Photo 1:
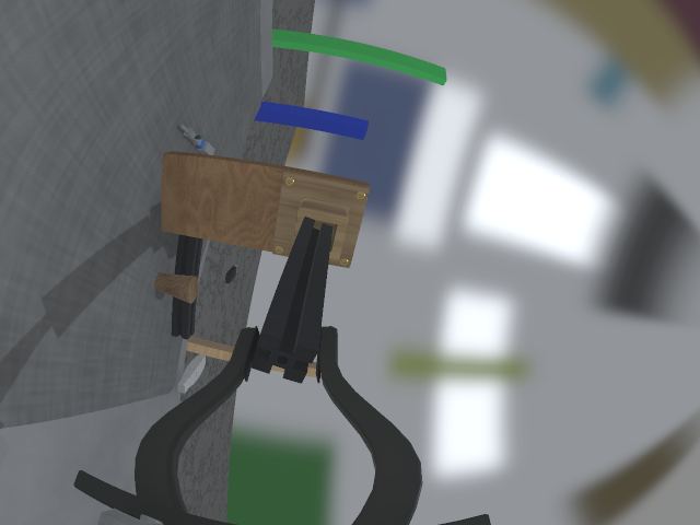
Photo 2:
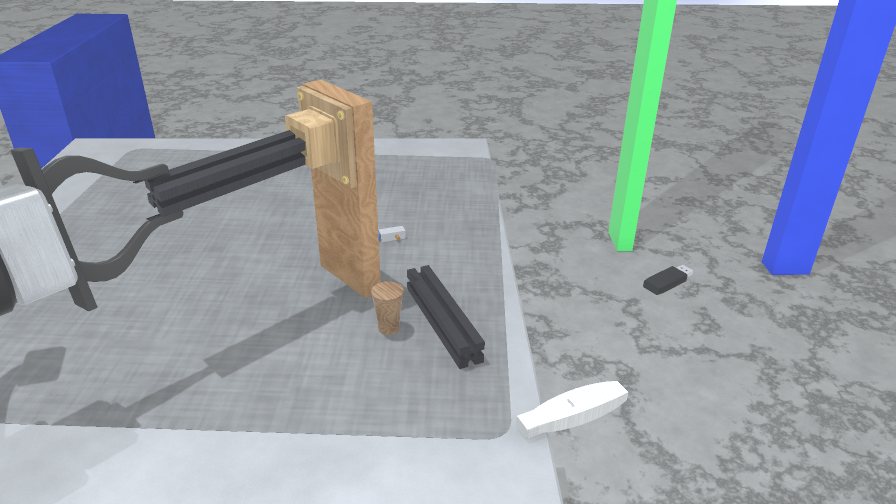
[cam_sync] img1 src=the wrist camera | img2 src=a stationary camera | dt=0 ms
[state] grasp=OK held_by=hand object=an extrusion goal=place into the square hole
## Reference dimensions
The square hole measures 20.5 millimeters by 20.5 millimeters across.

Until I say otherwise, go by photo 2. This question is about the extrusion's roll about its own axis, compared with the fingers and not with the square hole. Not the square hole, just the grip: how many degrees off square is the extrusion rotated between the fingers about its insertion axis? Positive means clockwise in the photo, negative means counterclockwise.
25.3°
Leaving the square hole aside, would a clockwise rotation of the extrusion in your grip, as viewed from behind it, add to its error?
Yes
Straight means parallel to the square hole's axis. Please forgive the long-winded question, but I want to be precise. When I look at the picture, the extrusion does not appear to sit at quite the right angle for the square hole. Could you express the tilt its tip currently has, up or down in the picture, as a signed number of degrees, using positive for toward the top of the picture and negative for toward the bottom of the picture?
+2.4°
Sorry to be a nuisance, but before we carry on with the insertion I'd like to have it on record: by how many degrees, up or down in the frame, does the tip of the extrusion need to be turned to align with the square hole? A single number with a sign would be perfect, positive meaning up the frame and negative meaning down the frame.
-2.4°
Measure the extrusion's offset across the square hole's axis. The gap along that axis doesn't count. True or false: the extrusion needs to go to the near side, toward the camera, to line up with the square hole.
True
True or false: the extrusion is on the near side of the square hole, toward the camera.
False
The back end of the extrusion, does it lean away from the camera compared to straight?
No
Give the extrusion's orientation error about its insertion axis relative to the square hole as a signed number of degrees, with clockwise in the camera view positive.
10.0°
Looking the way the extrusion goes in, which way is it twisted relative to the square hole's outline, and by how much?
Clockwise, 10.0°
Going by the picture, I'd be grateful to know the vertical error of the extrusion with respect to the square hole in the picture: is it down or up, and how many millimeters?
Down, 3 mm
